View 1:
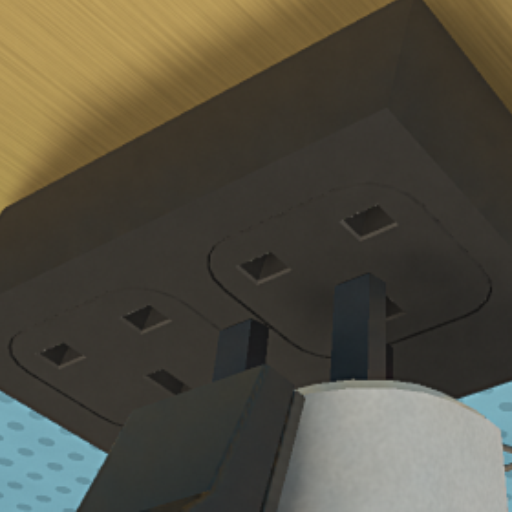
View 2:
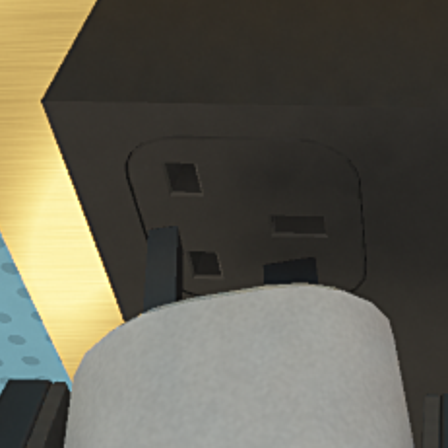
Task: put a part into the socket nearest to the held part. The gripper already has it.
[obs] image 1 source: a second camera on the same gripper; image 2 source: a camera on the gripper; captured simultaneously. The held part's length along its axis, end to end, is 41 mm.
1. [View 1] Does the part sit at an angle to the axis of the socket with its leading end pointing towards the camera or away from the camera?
towards
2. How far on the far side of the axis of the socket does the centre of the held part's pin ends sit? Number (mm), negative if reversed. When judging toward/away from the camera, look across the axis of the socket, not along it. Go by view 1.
0.0
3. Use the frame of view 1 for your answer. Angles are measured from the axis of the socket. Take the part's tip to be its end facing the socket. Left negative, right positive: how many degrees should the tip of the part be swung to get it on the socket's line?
10°
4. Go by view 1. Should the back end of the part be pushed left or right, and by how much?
Left, 10°
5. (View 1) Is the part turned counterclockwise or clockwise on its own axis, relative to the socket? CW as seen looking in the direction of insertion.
clockwise
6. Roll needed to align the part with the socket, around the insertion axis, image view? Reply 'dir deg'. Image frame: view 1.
ccw 2
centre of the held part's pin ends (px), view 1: [340, 325]
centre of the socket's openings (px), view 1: [350, 279]
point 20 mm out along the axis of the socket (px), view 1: [325, 386]
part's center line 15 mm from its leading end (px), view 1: [336, 421]
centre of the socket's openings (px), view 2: [252, 225]
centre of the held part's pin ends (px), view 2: [241, 274]
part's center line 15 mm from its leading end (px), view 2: [244, 364]
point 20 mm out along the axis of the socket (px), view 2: [225, 339]
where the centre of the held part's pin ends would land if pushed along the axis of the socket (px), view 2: [252, 225]
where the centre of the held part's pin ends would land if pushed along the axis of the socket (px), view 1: [351, 279]
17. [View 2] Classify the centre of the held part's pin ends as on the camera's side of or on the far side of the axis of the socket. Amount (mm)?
0.0 mm
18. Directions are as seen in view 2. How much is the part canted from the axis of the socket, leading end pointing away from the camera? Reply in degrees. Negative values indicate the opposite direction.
4
